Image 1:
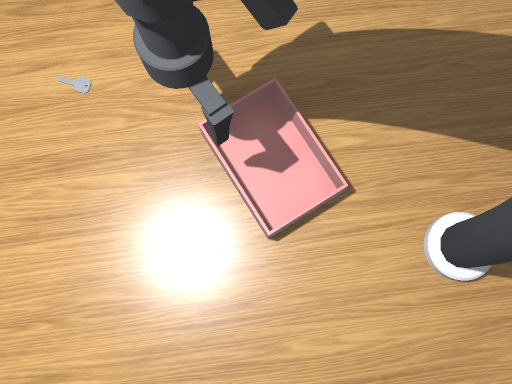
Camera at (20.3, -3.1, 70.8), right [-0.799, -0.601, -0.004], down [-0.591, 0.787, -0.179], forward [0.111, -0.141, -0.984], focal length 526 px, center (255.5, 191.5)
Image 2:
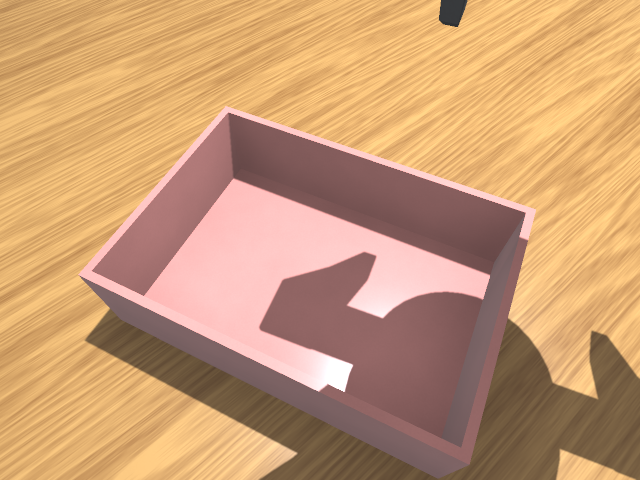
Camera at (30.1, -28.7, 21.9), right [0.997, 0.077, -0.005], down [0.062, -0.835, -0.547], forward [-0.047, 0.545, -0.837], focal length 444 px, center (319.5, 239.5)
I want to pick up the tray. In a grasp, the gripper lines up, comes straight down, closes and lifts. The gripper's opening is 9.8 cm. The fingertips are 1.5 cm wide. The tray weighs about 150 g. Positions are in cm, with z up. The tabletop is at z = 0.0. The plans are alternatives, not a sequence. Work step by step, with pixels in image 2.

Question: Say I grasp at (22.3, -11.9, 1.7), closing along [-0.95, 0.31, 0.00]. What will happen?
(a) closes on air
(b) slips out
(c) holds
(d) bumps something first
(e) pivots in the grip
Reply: Open fingertips: (142, 159) and (286, 206)
Their height above the table: 1.7 cm
Way in: clear.
The fingers overlap it by 3.3 cm from their tips.
Width at the pads: 0.4 cm
Once gripped, the pads press on it head-on.
Weight: about 150 g
Center of mass: (318, 274), 9.0 cm horizontally from the middle of where it's gripped
The pads can hold that.
Answer: c

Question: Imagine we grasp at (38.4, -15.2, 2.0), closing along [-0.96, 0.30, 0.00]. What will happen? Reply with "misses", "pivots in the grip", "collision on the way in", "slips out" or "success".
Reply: Open fingertips: (408, 215) and (595, 271)
Their height above the table: 2.0 cm
Way in: a finger hits the tray at (410, 169).
Answer: collision on the way in

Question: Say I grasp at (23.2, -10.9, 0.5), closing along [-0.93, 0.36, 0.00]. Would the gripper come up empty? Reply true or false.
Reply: Open fingertips: (169, 157) and (303, 208)
Their height above the table: 0.5 cm
Way in: clear.
The fingers overlap it by 4.4 cm from their tips.
Width at the pads: 0.4 cm
Once gripped, the pads press on it head-on.
Weight: about 150 g
Center of mass: (318, 274), 9.5 cm horizontally from the middle of where it's gripped
The pads can hold that.
Answer: false

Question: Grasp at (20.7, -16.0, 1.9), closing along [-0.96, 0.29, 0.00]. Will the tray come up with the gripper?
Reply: Open fingertips: (91, 209) and (248, 263)
Their height above the table: 1.9 cm
Way in: clear.
The fingers overlap it by 3.0 cm from their tips.
Width at the pads: 0.4 cm
Once gripped, the pads press on it head-on.
Weight: about 150 g
Center of mass: (318, 274), 8.6 cm horizontally from the middle of where it's gripped
The pads can hold that.
Answer: Yes.
